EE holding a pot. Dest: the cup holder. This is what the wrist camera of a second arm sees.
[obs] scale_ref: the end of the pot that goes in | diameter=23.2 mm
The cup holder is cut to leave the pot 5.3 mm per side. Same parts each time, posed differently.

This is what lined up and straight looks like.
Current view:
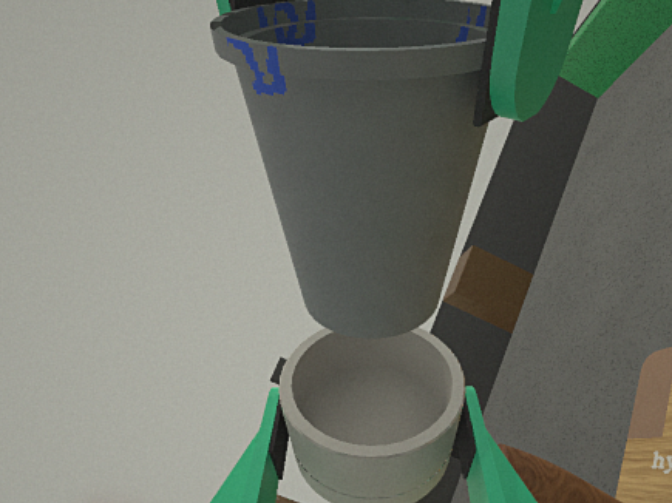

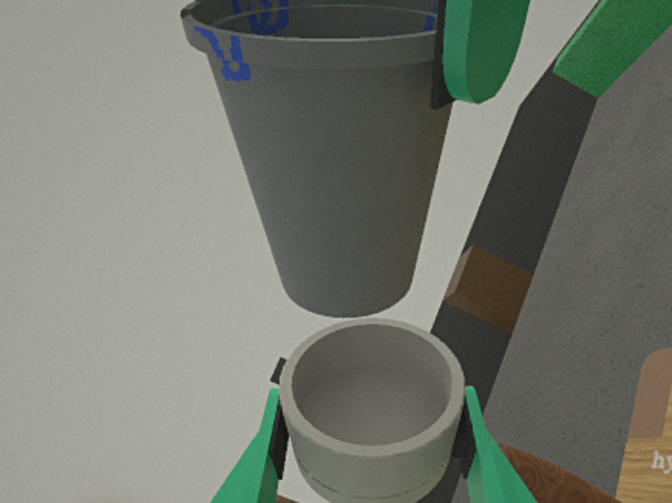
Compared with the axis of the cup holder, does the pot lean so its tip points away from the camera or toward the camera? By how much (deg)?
2° away
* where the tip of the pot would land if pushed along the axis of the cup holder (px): (352, 361)

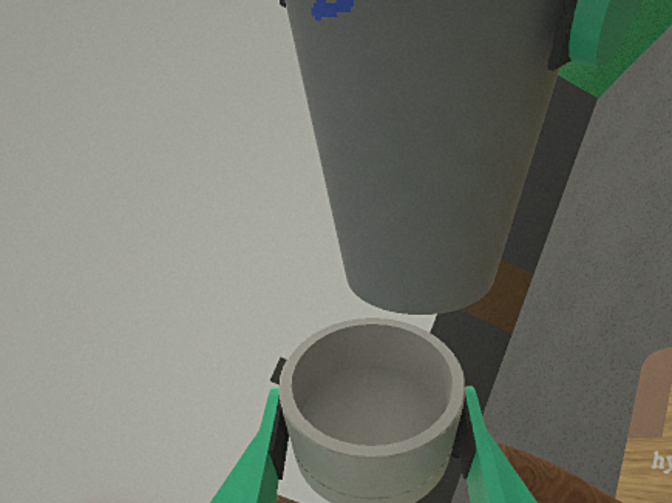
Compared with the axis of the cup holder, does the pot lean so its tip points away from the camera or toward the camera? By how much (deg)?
4° toward
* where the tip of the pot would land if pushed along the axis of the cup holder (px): (408, 383)

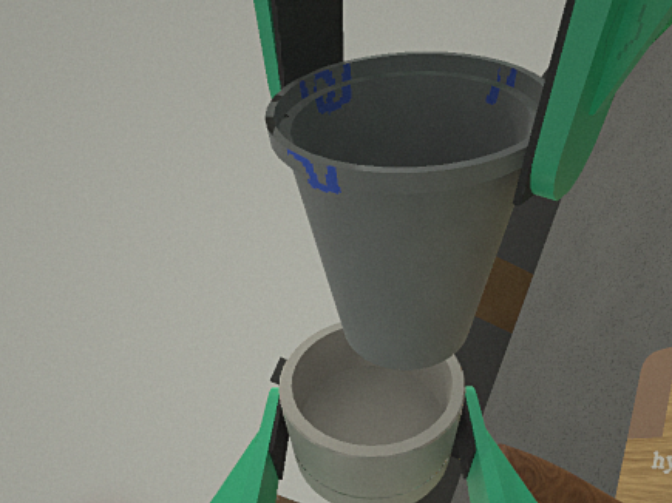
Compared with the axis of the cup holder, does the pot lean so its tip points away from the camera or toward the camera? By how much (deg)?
5° away
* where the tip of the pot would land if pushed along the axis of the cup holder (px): (401, 374)

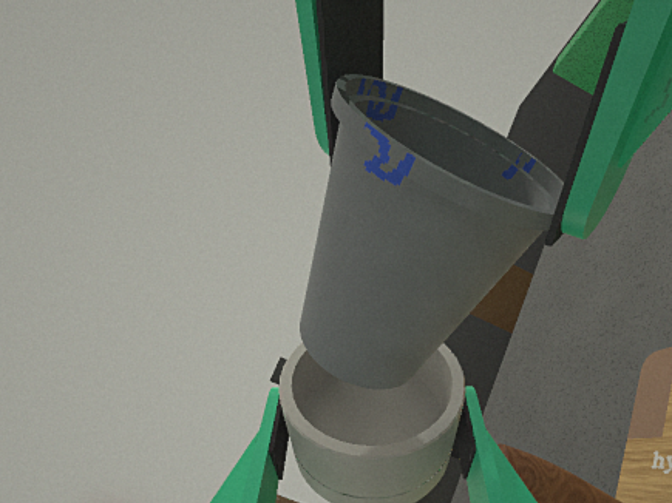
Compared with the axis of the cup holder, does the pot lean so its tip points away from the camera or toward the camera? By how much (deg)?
1° toward
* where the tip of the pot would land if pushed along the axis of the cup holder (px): (362, 385)

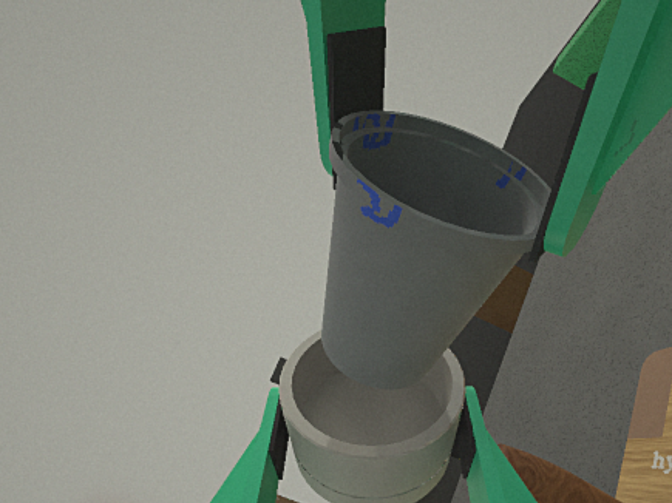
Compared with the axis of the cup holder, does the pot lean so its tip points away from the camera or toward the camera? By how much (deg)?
2° away
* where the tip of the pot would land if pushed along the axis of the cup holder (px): (377, 367)

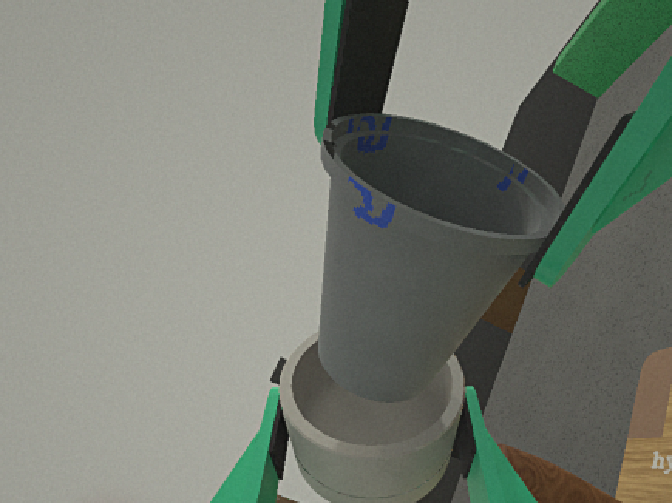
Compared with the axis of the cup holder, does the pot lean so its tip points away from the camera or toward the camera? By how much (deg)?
0°
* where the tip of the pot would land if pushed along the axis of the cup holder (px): (376, 381)
